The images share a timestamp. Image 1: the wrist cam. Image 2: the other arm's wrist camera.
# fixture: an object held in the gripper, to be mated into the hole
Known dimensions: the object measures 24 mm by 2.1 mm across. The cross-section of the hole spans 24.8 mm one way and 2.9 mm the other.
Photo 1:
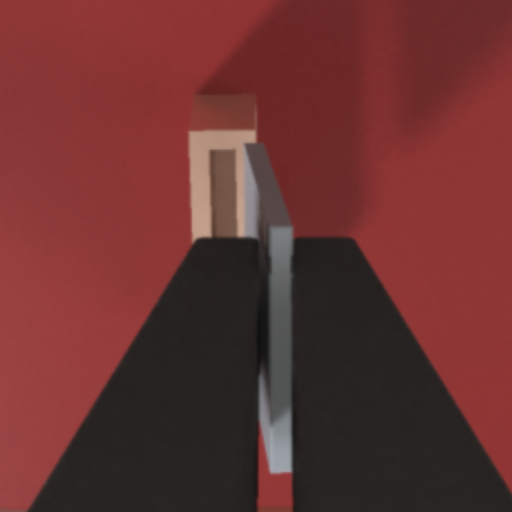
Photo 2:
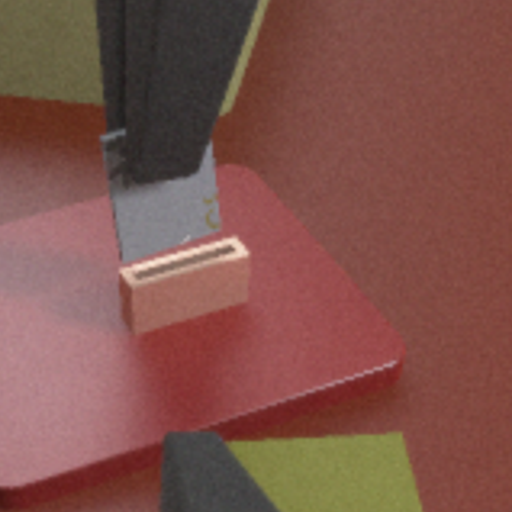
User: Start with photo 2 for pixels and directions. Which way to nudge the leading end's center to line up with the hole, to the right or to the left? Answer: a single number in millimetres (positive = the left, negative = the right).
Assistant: -3
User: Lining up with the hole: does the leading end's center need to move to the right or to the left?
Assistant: Right
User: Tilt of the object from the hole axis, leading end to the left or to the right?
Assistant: Right
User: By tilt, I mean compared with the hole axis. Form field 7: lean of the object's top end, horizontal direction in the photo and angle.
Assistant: Left, 6°
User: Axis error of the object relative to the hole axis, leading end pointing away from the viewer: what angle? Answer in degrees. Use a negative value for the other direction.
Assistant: -3
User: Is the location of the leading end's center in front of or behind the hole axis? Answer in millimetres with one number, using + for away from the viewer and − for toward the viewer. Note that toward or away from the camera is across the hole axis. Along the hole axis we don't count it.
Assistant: 2
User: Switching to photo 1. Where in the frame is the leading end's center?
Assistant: [254, 248]
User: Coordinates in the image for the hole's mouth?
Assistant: [224, 254]
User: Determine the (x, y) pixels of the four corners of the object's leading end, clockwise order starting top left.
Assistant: [243, 142], [263, 142], [264, 350], [245, 350]
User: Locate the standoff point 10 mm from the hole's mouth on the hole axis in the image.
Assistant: [222, 289]
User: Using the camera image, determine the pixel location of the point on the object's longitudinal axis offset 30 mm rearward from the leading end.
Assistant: [279, 345]
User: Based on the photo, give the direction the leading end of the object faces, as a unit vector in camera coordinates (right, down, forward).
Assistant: [-0.09, -0.31, 0.95]
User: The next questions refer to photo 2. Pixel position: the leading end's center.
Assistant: [171, 245]
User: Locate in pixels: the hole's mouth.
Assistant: [185, 262]
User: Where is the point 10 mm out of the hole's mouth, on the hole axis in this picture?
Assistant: [185, 226]
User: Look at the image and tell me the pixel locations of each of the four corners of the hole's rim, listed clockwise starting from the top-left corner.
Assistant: [131, 273], [231, 244], [237, 251], [137, 280]
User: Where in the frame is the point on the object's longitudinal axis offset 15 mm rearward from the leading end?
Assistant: [163, 189]
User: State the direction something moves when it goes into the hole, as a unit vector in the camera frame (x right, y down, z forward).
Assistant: [0.07, 0.69, 0.72]
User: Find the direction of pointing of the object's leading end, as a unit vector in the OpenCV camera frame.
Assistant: [0.17, 0.72, 0.68]
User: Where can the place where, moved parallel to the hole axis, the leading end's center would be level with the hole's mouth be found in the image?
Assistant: [171, 255]
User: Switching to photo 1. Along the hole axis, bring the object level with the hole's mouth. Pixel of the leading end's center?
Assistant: [254, 238]
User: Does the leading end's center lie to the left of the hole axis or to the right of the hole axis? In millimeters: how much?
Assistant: Right, 3 mm
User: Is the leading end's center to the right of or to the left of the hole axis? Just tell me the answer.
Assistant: Right
